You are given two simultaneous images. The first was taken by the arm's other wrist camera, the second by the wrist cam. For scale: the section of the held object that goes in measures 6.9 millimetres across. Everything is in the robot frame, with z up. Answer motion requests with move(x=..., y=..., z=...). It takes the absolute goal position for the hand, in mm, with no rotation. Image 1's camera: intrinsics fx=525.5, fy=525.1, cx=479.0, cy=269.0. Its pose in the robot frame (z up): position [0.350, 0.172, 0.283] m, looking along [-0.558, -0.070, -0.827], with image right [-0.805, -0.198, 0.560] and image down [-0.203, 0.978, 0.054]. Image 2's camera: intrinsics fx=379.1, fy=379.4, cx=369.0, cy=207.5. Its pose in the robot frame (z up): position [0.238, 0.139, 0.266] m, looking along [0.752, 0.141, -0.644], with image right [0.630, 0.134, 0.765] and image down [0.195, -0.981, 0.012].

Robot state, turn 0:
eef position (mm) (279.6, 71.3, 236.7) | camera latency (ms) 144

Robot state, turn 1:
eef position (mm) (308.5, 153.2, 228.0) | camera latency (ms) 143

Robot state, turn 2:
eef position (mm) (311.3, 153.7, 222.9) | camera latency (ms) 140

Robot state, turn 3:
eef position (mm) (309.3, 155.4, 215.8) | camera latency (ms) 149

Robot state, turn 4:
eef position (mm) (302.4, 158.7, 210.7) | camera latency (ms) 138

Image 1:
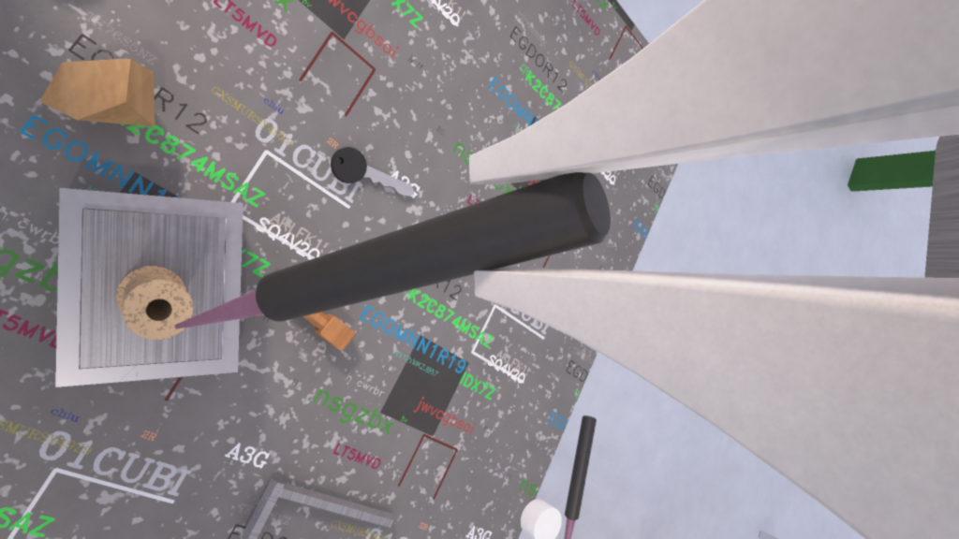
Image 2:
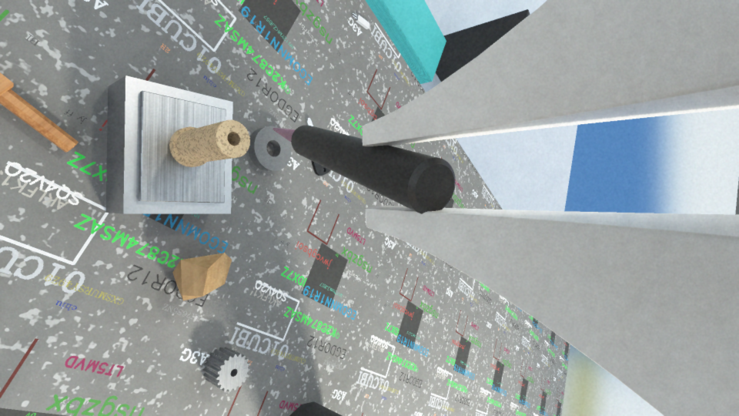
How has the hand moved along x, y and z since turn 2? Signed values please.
(-8.9, 5.0, -12.2)
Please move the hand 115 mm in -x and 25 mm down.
move(x=187.4, y=158.7, z=185.7)
